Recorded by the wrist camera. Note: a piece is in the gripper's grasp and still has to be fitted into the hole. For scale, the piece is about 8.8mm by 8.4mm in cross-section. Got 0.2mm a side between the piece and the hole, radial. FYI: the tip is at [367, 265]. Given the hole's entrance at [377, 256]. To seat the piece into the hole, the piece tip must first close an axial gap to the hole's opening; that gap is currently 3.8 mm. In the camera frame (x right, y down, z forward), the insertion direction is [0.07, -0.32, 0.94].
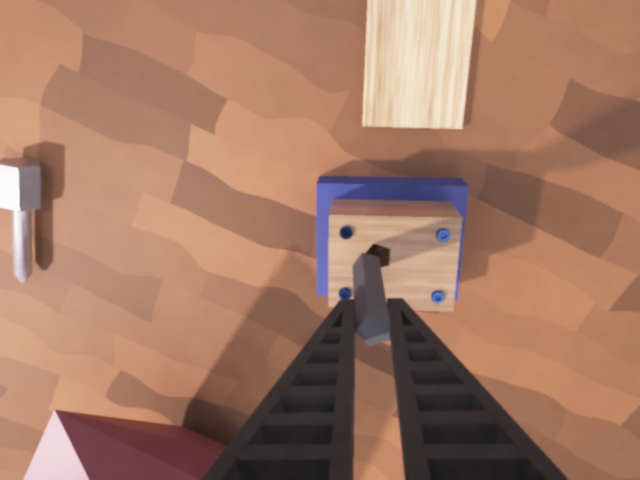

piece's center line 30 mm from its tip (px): [372, 316]
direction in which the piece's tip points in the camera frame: [0.04, -0.37, 0.93]
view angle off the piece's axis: 26°
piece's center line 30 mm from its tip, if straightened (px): [368, 310]
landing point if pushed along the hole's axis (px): [367, 260]
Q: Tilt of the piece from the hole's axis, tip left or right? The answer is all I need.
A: left
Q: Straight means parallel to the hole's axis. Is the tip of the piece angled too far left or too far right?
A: Too far left
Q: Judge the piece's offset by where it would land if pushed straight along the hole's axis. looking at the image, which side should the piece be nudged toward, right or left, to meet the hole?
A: right
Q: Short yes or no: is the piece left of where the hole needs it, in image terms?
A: Yes
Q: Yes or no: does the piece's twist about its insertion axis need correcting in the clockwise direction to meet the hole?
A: Yes
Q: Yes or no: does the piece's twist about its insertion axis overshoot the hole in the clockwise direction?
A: No
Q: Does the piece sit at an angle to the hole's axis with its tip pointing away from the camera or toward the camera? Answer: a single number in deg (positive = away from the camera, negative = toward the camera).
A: -3
